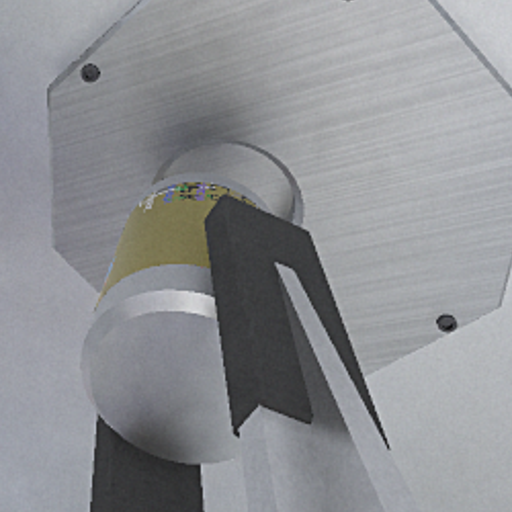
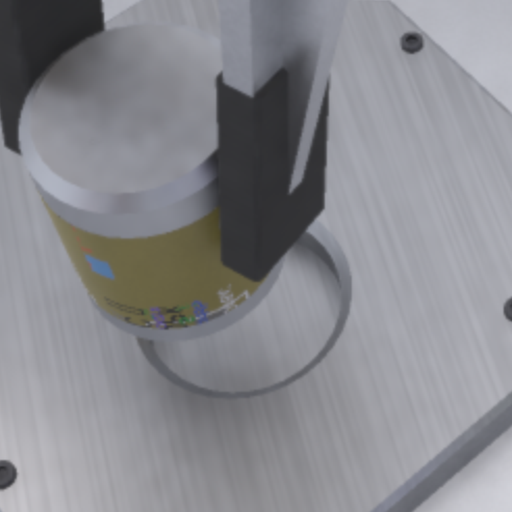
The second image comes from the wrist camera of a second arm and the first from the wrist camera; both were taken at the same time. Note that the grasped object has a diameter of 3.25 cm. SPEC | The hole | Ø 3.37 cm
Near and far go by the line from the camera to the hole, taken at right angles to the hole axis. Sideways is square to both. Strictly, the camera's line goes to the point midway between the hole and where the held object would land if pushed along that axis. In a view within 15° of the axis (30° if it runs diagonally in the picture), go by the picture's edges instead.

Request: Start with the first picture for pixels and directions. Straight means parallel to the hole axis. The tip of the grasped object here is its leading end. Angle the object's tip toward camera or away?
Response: toward

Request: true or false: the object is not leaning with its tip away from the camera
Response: false

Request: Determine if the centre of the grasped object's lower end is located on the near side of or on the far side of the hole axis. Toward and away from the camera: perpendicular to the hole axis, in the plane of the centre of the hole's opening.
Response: near side

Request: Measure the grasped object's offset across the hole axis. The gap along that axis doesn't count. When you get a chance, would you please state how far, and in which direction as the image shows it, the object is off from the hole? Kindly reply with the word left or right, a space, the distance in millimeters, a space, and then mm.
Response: left 4 mm

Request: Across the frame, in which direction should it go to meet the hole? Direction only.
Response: right
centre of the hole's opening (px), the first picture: (224, 208)
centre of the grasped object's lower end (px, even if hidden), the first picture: (202, 237)
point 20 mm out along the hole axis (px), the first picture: (219, 257)
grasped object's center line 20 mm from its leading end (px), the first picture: (194, 297)
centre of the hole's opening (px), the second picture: (242, 295)
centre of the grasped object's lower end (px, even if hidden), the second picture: (187, 253)
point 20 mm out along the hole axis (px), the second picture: (227, 238)
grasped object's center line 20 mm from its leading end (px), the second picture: (163, 187)
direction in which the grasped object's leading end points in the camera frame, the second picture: [0.00, 0.63, 0.78]
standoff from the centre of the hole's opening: 22 mm
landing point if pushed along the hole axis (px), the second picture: (206, 314)
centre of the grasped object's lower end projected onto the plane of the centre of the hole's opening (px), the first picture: (209, 187)
